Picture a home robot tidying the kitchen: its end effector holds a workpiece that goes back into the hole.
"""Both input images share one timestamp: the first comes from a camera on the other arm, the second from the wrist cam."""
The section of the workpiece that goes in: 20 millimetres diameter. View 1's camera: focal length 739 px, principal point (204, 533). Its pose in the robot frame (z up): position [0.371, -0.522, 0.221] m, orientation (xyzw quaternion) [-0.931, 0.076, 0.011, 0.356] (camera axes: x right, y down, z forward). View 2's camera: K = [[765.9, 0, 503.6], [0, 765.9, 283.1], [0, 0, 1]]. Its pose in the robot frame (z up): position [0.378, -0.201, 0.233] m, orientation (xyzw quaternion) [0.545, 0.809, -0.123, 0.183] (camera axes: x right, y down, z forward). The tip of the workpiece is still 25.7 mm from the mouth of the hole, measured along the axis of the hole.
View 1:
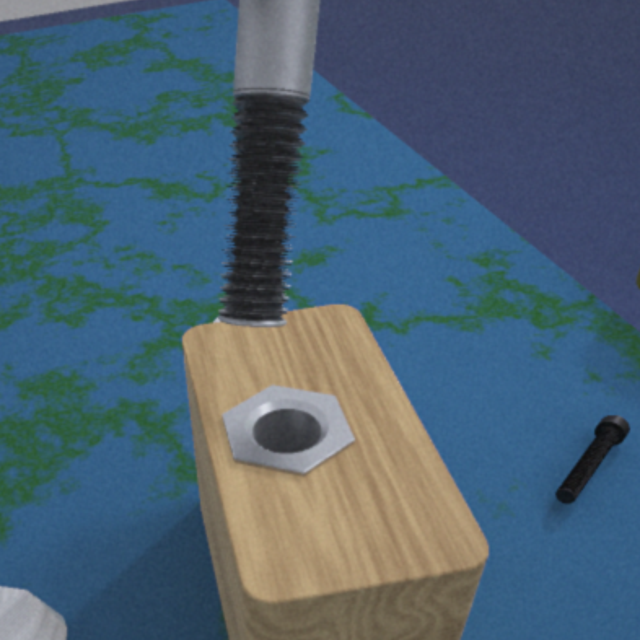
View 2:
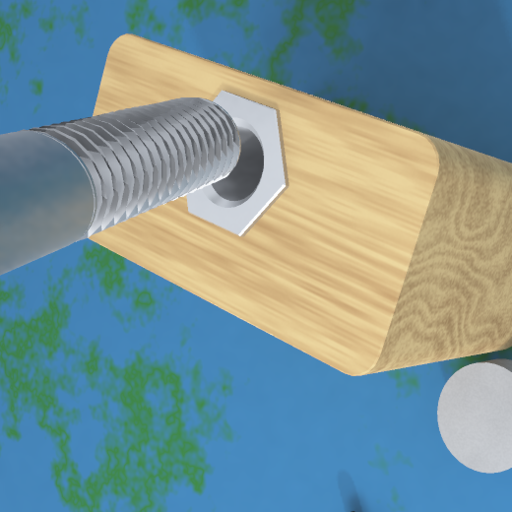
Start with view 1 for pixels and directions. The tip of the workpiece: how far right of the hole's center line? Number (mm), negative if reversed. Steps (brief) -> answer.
Tip at (252, 322), hole at (286, 425)
Gap along the axis ≈ 25.7 mm
Pushed straight in, it lands at (254, 395)
Its miss has a component of 32.3 px left
Scale that way ≈ 3.34 px/mm
Offset = 32.3 / 3.34 = 9.7 mm
Final answer: -9.7

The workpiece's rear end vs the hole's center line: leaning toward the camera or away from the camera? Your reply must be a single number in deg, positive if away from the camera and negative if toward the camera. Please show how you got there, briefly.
If it were straight, the workpiece would be seen about 57° from end-on
It's seen about 83° from end-on
Its rear end leans 83 - 57 = 26° away from the camera, so its tip points toward the camera
Final answer: 26

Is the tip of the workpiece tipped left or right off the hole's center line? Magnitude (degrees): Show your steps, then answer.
Tip at (252, 322)
50 mm back along its center line: (269, 121)
If it were straight, that would be at (246, 133)
The difference has a component of 22.4 px right
At about 4.13 px/mm, that's 22.4 / 4.13 = 5.4 mm
Its rear end leans asin(5.4 / 50) = 6° that way, so its tip points left
Final answer: left, 6°

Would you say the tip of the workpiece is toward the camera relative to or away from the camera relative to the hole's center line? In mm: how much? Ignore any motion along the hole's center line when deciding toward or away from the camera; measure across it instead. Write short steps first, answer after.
View 1: tip at (252, 322), hole at (286, 425)
View 2: tip at (201, 139), hole at (229, 162)
Let g be the gap along the axis, d the offset away from view 1's camera, and s the offset to the right in view 1
s ≈ -9.7 mm
In view 1 it looks 28.6 mm out along the axis: 0.76 g + 0.65 d + 0.02 s = 28.6
In view 2 it looks 6.7 mm out along the axis: 0.72 g - 0.65 d + 0.25 s = 6.7
Solving: g = 25.6 mm, d = 14.3 mm
Final answer: away, 14.3 mm

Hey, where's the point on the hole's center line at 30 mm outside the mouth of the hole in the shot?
(287, 337)

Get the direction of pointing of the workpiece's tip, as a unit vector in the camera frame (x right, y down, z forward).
[-0.06, 0.92, 0.39]

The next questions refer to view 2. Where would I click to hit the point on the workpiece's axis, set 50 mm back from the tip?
(60, 184)

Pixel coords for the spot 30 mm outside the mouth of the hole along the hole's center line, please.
(133, 144)

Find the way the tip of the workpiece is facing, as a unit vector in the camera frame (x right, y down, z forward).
[0.11, -0.33, 0.94]

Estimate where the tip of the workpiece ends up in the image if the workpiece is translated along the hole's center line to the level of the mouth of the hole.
(279, 156)
